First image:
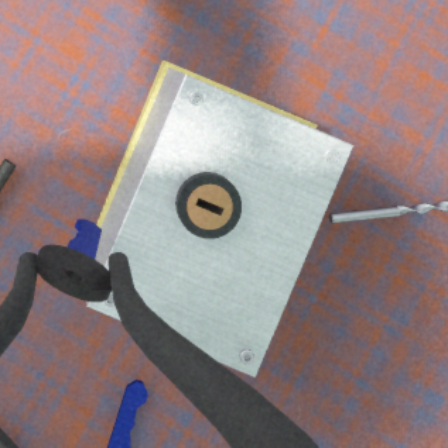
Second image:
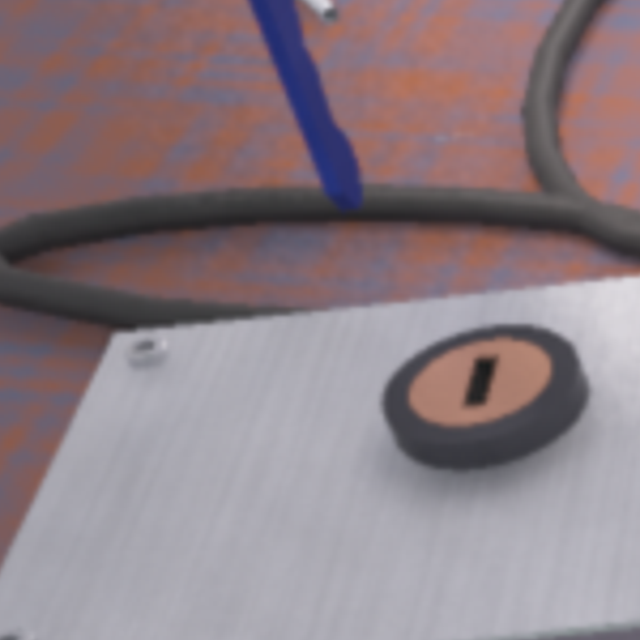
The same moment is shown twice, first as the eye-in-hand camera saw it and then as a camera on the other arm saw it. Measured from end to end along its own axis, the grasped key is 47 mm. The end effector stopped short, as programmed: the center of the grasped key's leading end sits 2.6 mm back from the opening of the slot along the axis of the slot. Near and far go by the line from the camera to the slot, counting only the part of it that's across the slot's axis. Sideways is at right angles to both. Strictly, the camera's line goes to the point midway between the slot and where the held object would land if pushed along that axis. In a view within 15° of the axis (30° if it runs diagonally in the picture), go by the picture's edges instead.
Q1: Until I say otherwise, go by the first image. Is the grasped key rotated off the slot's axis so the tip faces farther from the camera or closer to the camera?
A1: farther

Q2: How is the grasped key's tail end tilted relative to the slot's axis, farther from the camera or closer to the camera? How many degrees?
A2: closer, 4.7°

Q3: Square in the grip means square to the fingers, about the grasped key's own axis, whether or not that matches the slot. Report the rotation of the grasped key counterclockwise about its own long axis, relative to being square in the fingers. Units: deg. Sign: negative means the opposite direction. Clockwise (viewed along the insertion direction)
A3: -21.7

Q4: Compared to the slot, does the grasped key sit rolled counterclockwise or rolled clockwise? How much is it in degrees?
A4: counterclockwise, 1.3°
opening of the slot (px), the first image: (209, 206)
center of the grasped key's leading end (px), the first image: (89, 223)
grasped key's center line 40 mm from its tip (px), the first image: (73, 276)
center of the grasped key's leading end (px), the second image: (352, 205)
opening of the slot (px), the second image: (480, 381)
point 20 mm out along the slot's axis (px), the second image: (406, 203)
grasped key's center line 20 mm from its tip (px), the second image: (280, 20)
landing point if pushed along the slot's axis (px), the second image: (361, 225)
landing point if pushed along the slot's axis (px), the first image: (89, 221)
